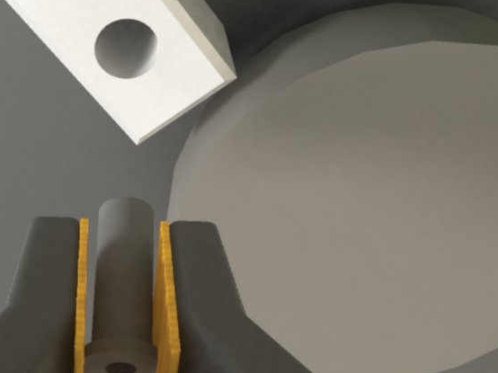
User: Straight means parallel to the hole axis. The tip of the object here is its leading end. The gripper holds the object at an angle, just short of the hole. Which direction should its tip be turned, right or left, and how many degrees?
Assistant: Left, 3 degrees

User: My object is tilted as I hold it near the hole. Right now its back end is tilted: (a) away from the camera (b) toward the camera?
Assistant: a

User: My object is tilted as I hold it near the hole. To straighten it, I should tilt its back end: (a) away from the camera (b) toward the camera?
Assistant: b

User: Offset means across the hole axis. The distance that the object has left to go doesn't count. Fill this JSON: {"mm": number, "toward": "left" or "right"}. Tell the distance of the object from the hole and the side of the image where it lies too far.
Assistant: {"mm": 1, "toward": "left"}

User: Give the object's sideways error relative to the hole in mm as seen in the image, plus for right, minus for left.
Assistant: -1 mm

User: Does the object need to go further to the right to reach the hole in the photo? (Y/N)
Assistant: Y

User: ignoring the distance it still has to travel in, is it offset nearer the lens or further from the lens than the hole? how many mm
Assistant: further from the lens, 14 mm
